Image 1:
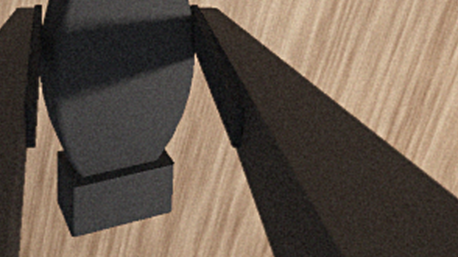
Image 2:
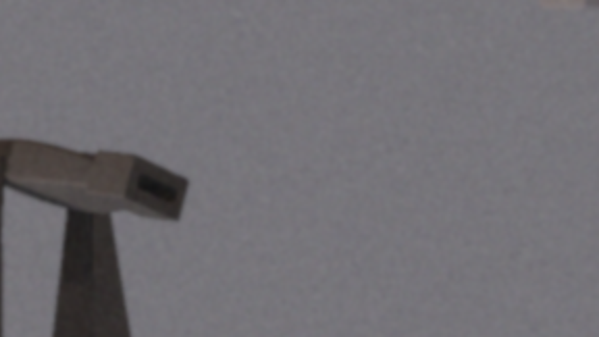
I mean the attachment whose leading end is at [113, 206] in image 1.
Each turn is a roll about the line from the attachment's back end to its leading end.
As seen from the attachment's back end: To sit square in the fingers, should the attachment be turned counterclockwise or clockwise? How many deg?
18° clockwise
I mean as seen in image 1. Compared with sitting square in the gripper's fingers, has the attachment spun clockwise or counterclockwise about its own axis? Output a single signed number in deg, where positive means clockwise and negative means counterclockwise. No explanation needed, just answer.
-18
